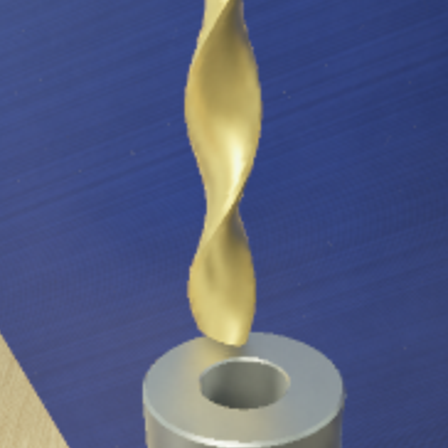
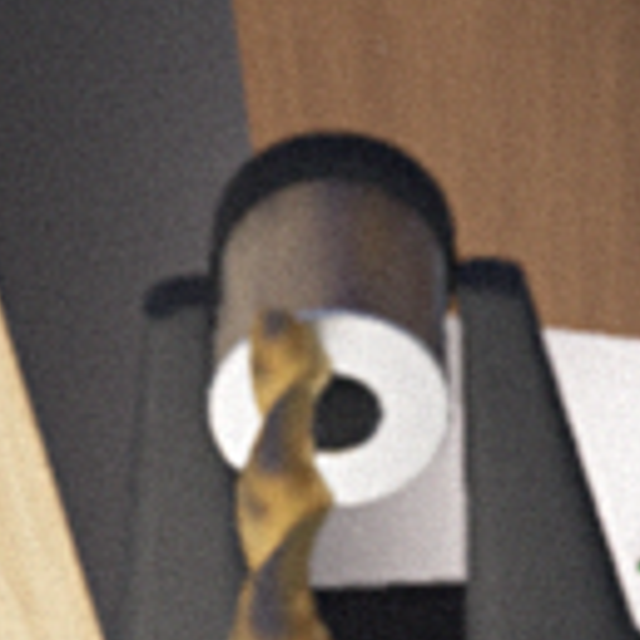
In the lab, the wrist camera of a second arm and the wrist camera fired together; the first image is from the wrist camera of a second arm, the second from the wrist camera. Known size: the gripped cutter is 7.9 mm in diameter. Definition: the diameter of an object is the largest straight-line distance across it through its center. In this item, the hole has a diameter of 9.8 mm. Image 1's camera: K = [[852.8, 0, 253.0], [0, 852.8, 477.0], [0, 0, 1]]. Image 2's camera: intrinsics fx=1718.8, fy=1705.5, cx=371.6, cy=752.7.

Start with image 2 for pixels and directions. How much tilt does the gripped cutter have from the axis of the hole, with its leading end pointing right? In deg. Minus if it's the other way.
-1

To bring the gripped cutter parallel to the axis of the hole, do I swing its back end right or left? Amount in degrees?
Left, 1°

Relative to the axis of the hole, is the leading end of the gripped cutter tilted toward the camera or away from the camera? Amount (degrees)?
Away, 4°

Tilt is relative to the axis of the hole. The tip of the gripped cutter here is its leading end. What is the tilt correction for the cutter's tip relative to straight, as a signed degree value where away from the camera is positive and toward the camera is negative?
-4°

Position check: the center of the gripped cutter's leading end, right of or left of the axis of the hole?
Left

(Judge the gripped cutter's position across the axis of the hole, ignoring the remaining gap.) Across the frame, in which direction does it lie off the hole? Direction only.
left

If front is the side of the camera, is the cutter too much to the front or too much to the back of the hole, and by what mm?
Too much to the front, 9 mm.

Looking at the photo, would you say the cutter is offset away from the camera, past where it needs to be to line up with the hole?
No
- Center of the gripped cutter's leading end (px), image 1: (221, 333)
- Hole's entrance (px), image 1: (244, 382)
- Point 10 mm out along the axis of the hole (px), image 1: (244, 302)
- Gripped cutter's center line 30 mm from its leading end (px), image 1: (223, 58)
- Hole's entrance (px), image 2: (331, 414)
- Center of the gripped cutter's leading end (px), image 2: (291, 335)
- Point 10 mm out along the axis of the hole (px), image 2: (330, 483)
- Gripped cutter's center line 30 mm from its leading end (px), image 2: (287, 540)
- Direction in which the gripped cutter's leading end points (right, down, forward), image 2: [-0.02, -0.71, 0.71]
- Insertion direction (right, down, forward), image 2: [-0.01, -0.76, 0.66]
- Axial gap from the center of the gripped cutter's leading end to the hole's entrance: 1 mm
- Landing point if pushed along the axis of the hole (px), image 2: (292, 331)
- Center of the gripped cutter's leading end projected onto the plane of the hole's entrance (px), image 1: (221, 337)
